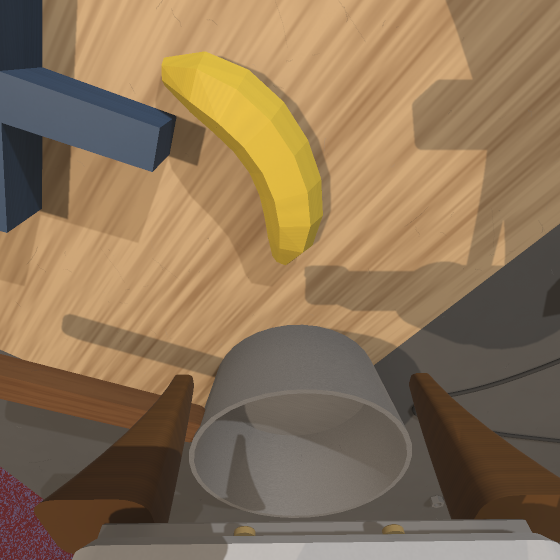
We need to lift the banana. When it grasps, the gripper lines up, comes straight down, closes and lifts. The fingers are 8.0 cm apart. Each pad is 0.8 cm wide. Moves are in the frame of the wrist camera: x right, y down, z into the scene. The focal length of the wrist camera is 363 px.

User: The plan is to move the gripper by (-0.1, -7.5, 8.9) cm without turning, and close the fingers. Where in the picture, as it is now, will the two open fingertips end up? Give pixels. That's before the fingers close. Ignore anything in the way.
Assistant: (226, 218) and (356, 218)

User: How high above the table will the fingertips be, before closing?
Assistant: 0.6 cm

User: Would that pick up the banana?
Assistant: Yes

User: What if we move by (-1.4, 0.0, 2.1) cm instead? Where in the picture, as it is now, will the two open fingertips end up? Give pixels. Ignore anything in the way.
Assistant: (172, 367) and (359, 366)

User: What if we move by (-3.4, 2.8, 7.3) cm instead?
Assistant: (163, 393) and (304, 392)
